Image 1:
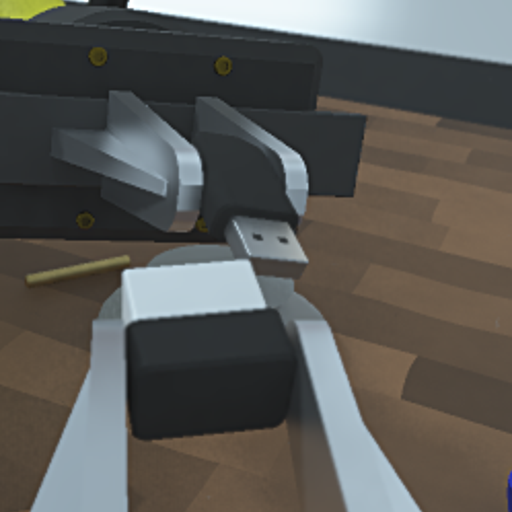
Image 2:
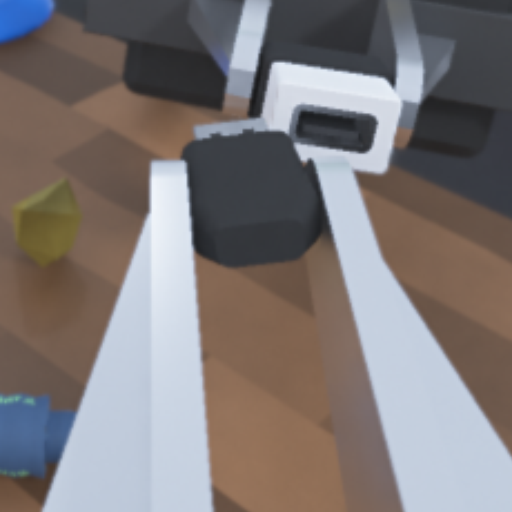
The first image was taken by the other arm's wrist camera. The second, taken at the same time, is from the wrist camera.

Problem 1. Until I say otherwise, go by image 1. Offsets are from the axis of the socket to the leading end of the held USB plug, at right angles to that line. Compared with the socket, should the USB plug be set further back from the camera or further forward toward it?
Further forward

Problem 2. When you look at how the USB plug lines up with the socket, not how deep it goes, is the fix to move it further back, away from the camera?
No

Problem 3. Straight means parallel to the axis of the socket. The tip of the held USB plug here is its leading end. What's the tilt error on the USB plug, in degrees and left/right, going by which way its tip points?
3° right

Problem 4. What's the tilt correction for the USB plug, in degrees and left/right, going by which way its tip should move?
3° left

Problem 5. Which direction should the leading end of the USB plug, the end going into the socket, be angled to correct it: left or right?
left

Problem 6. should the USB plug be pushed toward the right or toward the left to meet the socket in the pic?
toward the left

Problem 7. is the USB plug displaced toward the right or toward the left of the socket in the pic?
toward the right

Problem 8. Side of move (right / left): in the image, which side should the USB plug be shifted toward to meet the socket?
Left
